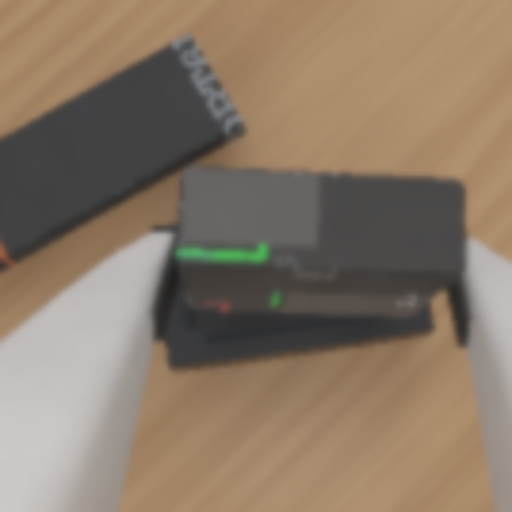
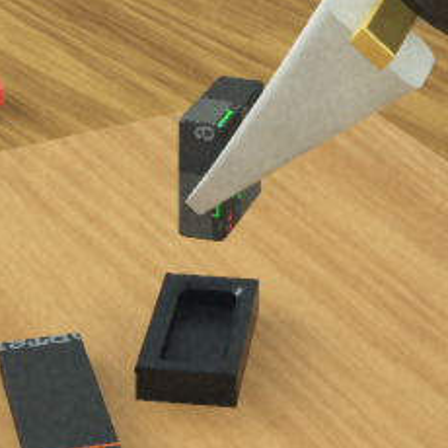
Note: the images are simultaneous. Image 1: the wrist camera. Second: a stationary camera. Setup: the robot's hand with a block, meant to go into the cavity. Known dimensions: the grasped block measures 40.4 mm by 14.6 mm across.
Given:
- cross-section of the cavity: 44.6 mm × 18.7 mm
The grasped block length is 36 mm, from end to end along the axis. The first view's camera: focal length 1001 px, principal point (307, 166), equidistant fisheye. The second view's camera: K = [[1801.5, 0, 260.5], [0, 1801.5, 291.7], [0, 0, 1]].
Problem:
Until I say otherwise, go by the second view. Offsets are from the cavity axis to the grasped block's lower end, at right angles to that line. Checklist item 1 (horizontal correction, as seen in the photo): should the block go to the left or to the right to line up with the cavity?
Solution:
Left
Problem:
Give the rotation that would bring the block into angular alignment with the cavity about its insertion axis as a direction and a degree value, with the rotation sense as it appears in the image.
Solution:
anticlockwise 10 deg
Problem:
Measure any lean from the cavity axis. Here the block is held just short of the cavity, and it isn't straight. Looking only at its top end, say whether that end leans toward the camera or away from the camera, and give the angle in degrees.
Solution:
Away from the camera, 4°
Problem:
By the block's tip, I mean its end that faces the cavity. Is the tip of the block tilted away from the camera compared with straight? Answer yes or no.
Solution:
no
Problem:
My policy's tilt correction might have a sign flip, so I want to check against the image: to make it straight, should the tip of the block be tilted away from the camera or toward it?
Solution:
The tip should be tilted away from the camera.
